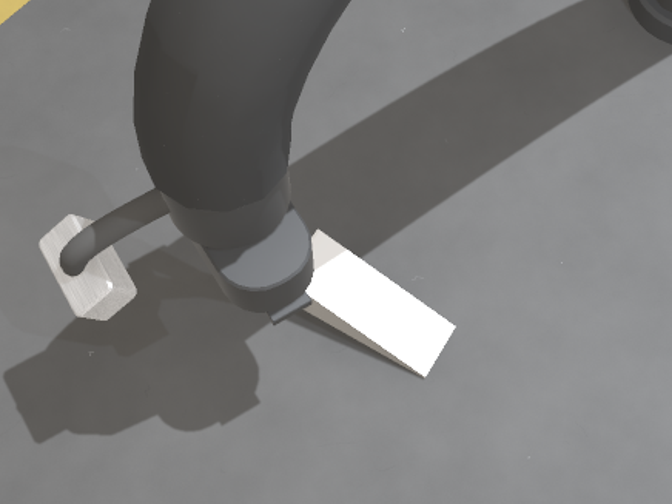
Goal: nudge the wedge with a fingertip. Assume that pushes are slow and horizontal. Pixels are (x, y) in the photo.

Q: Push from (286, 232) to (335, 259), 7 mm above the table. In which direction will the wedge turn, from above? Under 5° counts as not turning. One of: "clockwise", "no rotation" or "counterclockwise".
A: clockwise
